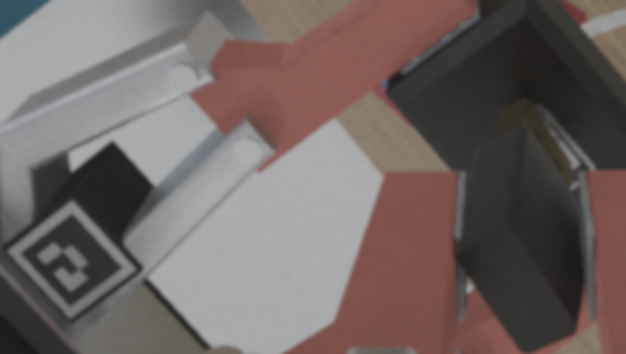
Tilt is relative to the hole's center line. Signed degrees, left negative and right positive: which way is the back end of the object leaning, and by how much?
-6°
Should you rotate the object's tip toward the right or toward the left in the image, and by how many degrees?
Toward the left, 6°
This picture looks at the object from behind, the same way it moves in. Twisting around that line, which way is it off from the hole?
Clockwise.
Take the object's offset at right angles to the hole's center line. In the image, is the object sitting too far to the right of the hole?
No
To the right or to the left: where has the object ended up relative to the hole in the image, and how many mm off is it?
To the left, 2.0 mm
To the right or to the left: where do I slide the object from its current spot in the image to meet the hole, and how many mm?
To the right, 2.0 mm
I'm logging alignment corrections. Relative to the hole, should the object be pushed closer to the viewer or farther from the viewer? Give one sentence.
It should be pushed farther from the viewer.
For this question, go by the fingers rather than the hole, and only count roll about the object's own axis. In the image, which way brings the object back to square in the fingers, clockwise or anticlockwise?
clockwise
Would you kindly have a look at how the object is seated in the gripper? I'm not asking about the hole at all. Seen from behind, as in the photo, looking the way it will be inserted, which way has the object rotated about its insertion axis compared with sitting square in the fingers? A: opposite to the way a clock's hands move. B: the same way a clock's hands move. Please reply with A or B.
A
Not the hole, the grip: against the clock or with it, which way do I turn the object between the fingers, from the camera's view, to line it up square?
with
